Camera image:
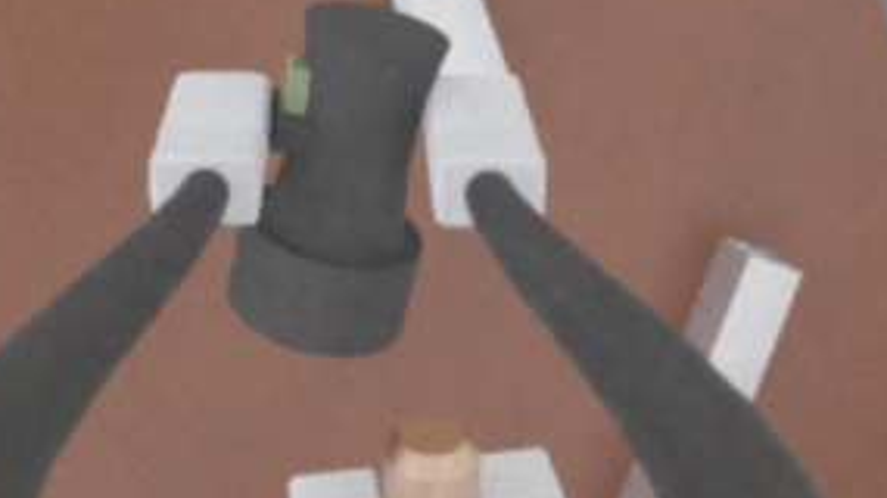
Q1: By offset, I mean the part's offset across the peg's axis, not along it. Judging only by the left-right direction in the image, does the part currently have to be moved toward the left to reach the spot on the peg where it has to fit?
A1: No
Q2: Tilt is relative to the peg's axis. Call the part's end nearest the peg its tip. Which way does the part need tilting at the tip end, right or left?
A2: Right
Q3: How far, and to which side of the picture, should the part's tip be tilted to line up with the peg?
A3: 13.2° to the right
